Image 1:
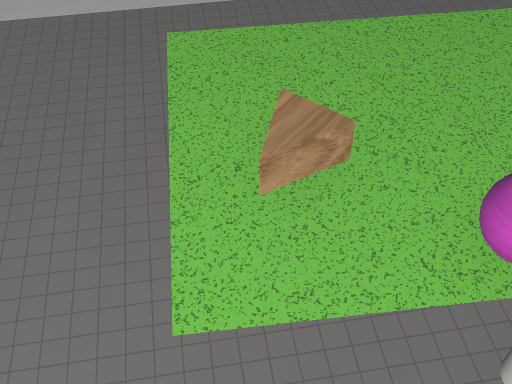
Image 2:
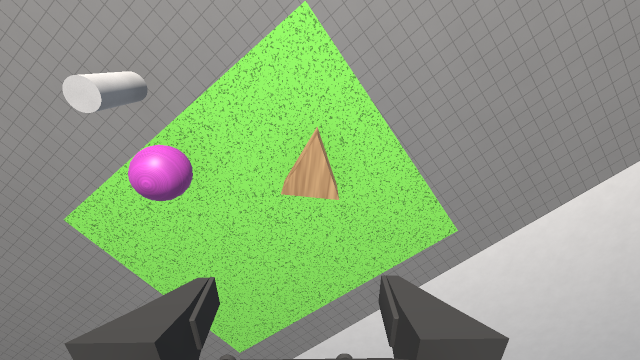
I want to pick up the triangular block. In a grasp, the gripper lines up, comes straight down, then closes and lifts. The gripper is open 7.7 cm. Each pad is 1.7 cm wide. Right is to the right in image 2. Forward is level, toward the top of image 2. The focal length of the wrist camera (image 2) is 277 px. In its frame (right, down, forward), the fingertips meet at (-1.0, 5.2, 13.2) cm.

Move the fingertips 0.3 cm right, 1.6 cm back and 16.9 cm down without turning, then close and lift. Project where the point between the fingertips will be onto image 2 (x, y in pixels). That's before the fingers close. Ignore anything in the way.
(311, 178)

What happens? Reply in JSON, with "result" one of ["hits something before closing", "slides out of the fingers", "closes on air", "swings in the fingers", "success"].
{"result": "success"}

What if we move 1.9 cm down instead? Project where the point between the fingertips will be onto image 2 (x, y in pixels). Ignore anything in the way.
(301, 262)

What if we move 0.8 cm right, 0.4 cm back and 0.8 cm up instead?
(315, 309)

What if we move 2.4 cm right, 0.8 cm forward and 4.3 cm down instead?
(342, 224)

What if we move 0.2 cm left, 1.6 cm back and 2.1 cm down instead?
(298, 282)
